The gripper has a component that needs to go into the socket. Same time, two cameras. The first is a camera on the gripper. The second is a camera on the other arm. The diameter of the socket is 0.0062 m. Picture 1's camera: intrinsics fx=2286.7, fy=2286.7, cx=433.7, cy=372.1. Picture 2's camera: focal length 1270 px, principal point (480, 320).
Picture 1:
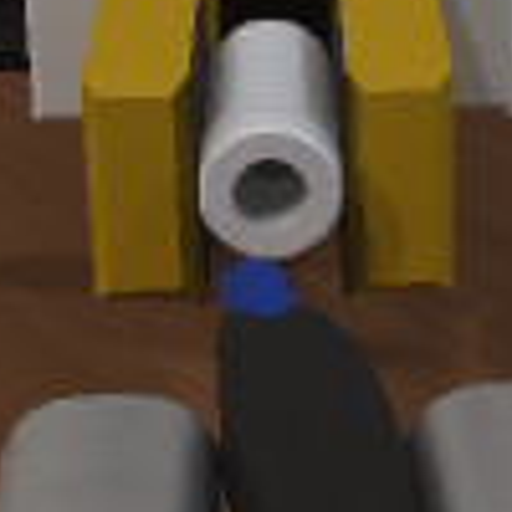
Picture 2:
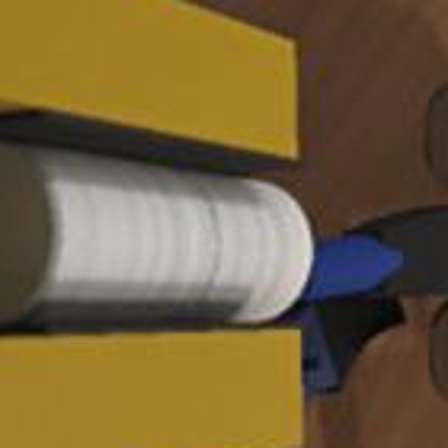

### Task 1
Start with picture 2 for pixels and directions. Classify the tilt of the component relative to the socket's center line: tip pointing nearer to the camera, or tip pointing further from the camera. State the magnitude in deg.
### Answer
Further, 6.0°

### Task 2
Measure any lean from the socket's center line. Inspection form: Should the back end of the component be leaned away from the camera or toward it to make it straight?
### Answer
The back end should be leaned 6.0° away from the camera.

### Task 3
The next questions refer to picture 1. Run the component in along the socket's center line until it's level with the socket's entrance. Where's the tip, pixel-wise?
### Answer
(255, 236)

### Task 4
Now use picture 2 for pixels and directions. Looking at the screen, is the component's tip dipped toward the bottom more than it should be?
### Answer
Yes

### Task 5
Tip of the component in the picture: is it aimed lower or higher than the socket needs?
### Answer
lower

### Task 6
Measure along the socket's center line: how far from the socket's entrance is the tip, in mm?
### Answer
11 mm

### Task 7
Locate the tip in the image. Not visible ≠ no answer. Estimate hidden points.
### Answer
(288, 272)

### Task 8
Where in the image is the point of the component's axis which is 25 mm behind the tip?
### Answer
(433, 252)

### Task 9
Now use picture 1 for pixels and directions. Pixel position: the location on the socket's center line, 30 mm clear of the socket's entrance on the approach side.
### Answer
(269, 357)

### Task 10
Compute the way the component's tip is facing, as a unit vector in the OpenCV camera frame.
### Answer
[-0.17, -0.32, 0.93]

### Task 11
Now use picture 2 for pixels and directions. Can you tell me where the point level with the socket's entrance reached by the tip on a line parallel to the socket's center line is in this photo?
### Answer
(218, 269)

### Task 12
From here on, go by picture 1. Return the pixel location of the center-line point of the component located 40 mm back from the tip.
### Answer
(317, 485)

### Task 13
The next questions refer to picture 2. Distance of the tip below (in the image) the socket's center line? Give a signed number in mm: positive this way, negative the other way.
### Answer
2

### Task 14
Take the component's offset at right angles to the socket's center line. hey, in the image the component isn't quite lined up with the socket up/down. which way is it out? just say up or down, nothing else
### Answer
down

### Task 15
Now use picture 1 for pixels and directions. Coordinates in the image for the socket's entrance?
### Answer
(270, 195)

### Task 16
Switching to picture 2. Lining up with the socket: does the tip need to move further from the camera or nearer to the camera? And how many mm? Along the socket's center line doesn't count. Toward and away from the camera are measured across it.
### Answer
Nearer, 3 mm

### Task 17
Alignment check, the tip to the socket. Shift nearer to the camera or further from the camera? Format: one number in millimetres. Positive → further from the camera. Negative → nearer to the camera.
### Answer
-3

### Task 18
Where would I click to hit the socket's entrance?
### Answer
(253, 251)

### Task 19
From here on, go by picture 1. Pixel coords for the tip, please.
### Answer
(253, 291)

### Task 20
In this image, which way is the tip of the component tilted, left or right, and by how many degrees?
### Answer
Left, 5.9 degrees
